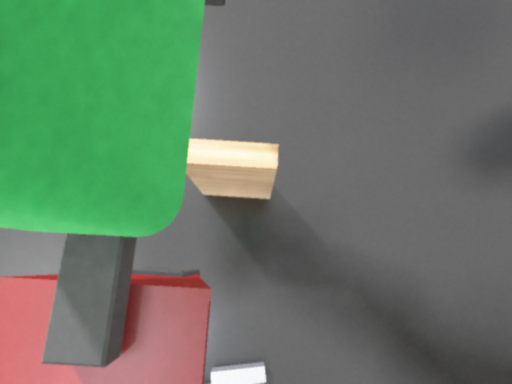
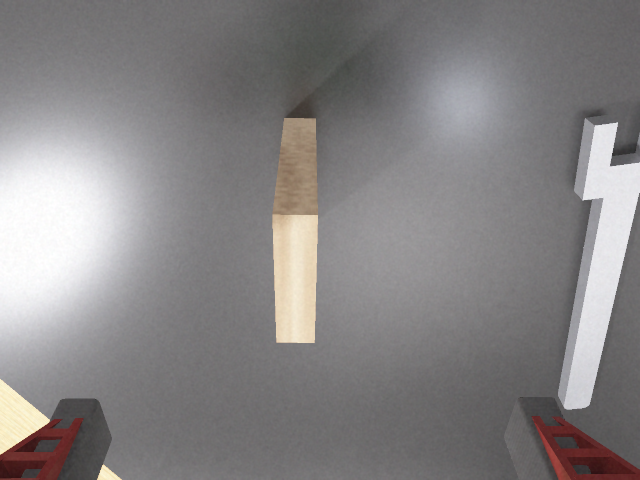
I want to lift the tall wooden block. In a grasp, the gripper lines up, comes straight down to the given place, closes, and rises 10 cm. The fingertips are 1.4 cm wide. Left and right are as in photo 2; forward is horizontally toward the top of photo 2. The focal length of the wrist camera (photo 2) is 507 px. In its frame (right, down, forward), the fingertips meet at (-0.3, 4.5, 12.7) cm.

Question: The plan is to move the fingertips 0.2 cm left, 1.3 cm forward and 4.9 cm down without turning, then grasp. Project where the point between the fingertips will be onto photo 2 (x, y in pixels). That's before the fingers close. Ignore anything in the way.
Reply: (301, 262)

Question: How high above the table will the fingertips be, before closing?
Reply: 7.1 cm

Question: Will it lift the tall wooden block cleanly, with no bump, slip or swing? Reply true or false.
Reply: true

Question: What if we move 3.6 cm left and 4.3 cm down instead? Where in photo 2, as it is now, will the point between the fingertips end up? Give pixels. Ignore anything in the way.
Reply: (198, 305)

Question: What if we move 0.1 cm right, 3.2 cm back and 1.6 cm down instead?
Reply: (315, 440)

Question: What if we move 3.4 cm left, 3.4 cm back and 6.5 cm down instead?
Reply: (225, 333)

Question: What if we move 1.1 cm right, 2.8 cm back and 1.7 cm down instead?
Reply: (347, 431)
